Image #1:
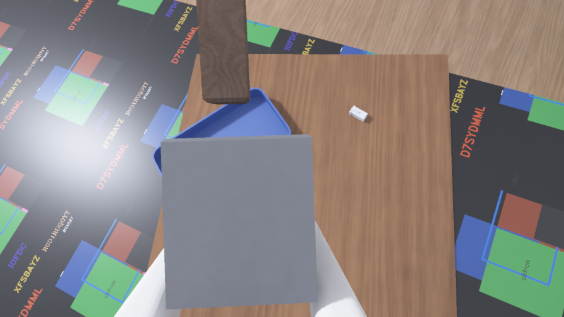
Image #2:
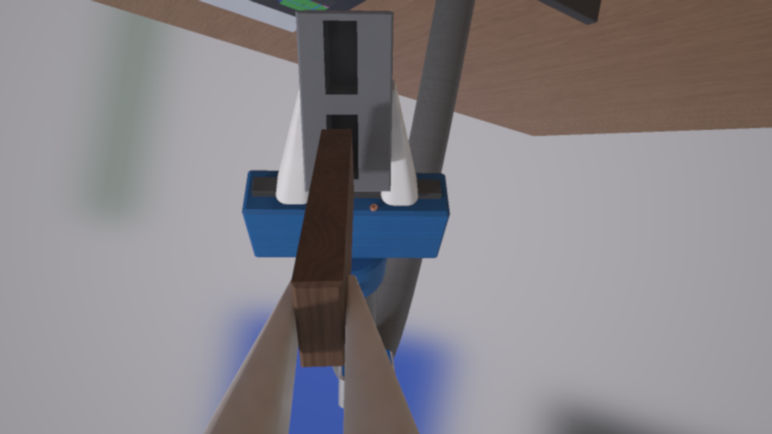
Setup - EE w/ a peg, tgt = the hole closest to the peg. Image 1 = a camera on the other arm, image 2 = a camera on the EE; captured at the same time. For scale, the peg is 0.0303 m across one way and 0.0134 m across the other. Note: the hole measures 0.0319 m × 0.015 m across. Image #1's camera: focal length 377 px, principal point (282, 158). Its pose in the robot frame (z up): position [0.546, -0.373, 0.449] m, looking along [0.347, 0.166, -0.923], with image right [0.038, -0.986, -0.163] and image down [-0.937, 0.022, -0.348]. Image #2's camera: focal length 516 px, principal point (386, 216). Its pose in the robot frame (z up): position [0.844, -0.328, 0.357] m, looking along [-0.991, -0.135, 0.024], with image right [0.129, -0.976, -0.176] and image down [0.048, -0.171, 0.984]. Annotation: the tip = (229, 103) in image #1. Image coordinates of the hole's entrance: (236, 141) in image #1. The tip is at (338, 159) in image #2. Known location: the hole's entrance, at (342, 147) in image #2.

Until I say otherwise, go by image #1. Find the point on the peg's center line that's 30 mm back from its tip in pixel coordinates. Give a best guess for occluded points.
(224, 10)
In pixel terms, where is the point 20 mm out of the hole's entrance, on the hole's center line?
(234, 83)
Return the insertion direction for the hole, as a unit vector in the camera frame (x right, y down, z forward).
[0.04, 1.00, -0.01]
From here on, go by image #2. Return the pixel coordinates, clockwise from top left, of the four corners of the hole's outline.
(325, 114), (358, 114), (358, 179), (328, 179)
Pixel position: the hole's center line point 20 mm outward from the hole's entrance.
(341, 159)
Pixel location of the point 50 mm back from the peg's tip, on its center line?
(332, 213)
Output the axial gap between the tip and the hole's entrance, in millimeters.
12.8 mm
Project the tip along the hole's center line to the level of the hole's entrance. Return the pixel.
(339, 152)
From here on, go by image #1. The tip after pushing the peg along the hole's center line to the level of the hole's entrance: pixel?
(230, 140)
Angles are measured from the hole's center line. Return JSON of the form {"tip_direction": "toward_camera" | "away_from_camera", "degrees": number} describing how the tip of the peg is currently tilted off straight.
{"tip_direction": "away_from_camera", "degrees": 8}
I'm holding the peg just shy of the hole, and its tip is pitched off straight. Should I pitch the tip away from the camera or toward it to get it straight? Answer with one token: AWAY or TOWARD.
TOWARD
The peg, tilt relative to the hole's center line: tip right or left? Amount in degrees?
Right, 1 degree
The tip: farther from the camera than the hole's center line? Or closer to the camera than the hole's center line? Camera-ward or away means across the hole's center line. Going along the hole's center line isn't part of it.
Closer
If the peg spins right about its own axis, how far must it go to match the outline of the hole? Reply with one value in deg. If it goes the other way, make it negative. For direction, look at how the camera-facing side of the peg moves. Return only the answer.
-1
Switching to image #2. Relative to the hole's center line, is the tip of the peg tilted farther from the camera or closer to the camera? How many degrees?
Closer, 8 degrees
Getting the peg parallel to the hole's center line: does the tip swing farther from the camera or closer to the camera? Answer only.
Farther
